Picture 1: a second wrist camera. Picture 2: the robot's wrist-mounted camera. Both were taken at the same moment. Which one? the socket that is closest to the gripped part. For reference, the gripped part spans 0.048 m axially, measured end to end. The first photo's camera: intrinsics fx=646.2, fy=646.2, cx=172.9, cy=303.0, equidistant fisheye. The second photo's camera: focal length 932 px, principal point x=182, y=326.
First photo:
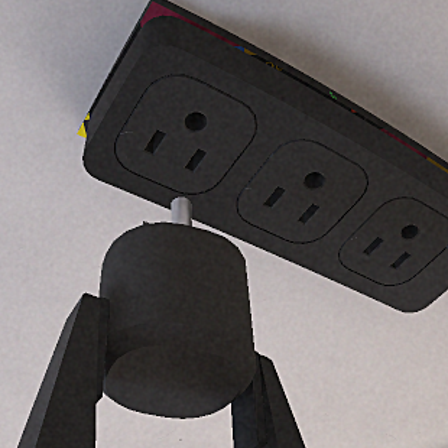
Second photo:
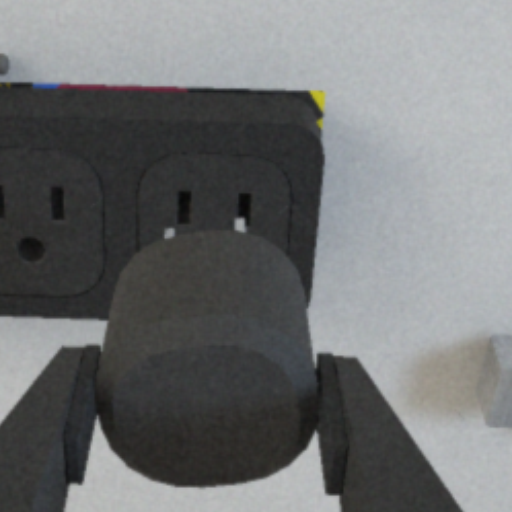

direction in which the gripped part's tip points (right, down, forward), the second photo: [0.04, -0.51, 0.86]
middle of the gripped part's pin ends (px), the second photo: x=211, y=263
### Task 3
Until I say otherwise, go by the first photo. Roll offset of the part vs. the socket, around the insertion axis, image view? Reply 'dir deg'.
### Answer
ccw 10.8
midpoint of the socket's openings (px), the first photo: x=184, y=138
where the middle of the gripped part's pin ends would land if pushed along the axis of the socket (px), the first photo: x=173, y=155
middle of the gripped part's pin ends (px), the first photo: x=173, y=221
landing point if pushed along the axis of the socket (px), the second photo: x=213, y=203
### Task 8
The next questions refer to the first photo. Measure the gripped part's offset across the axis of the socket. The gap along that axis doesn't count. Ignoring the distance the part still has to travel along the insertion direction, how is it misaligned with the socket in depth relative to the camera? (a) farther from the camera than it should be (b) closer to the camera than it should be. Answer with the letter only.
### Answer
a
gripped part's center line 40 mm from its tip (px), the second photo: x=207, y=387
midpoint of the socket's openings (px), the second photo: x=213, y=231
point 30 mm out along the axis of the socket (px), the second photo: x=210, y=301
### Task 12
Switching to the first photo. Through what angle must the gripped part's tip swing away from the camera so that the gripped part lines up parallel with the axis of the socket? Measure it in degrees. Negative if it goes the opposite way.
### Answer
0.0
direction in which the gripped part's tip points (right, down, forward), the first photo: [0.00, -0.75, 0.66]
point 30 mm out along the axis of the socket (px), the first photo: x=186, y=210
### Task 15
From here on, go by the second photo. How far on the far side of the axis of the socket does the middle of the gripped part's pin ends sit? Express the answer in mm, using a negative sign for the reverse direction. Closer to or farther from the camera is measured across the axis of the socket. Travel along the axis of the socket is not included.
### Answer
-6.5
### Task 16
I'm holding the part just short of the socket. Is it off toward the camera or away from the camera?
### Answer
It's off toward the camera.
